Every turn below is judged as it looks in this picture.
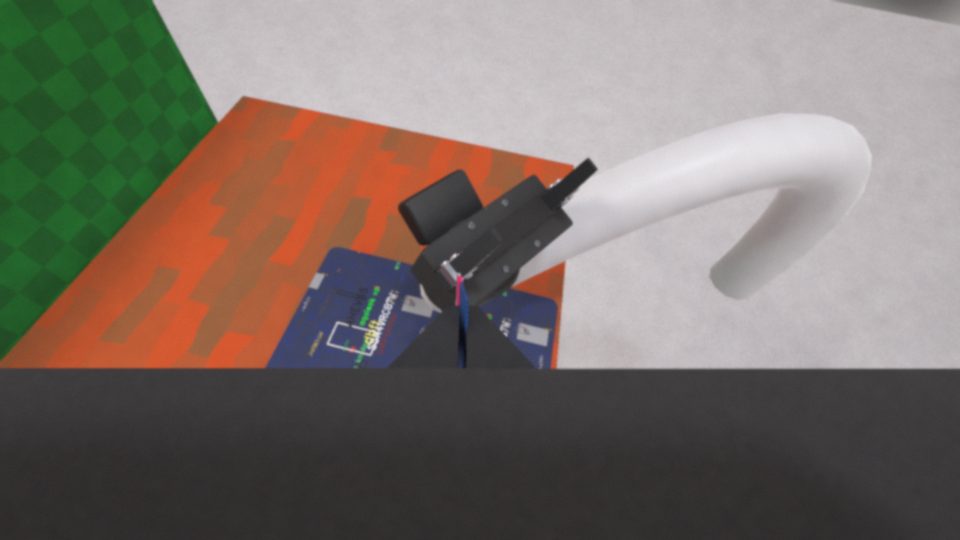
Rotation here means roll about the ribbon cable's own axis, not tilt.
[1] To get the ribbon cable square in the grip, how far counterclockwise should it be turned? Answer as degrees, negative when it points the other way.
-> 1.6
